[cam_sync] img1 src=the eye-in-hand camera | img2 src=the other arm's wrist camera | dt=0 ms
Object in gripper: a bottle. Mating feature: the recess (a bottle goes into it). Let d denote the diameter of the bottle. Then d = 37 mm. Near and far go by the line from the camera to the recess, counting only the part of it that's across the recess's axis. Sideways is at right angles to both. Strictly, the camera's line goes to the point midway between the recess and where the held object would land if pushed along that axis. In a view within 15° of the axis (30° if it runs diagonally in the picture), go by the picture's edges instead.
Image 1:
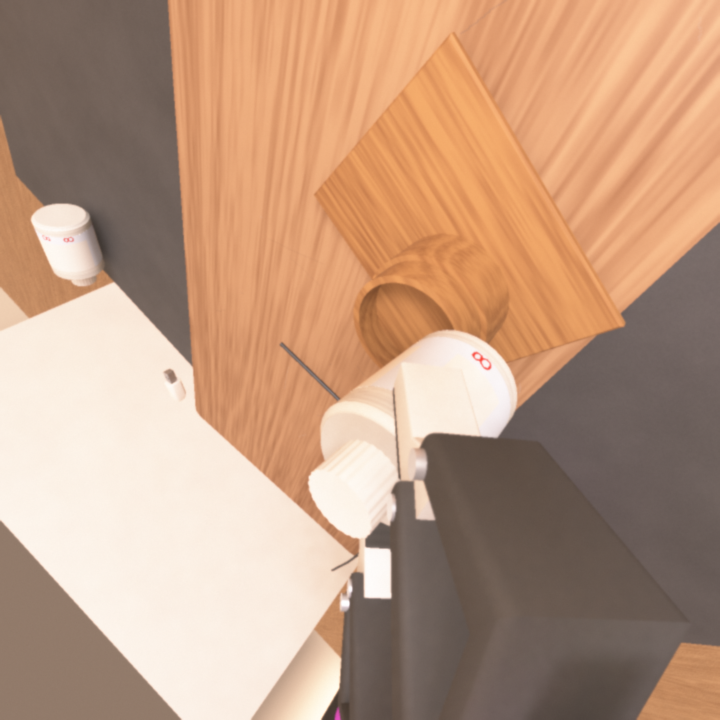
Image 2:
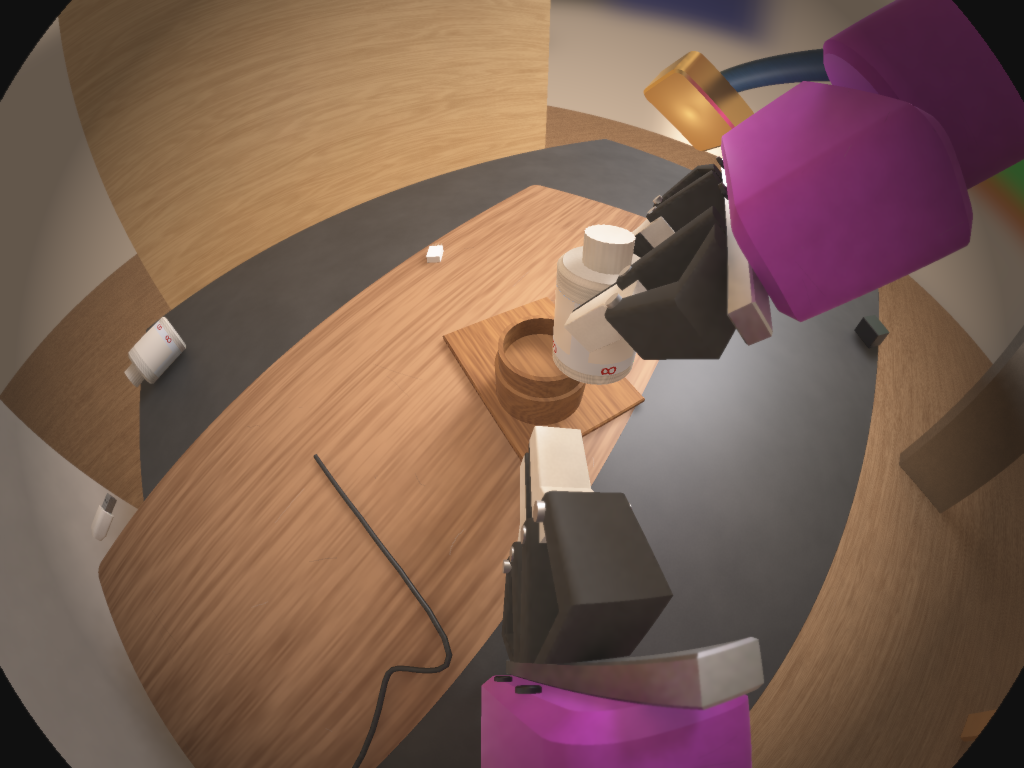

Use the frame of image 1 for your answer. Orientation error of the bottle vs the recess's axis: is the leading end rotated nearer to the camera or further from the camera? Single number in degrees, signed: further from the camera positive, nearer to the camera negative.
4

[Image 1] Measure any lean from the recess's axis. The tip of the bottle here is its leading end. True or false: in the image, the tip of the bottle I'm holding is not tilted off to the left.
True

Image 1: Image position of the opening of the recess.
[404, 335]

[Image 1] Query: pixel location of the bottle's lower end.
[461, 381]

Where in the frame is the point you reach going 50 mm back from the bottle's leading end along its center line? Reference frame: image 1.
[365, 477]

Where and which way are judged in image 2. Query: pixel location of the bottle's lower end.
[592, 358]

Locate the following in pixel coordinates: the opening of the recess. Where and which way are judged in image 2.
[543, 345]

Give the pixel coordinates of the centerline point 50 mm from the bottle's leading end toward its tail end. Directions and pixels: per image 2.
[607, 258]

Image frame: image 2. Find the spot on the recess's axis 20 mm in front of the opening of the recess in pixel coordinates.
[546, 313]

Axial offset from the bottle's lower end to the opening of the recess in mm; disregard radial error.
4 mm

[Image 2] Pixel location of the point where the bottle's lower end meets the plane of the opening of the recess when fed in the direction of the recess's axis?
[591, 364]

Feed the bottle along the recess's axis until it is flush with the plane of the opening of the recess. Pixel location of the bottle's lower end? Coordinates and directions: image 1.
[466, 374]

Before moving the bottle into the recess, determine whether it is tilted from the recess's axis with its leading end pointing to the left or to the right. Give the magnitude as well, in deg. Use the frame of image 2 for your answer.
Right, 3°

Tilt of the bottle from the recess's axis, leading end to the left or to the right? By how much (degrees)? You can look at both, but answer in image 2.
Right, 3°
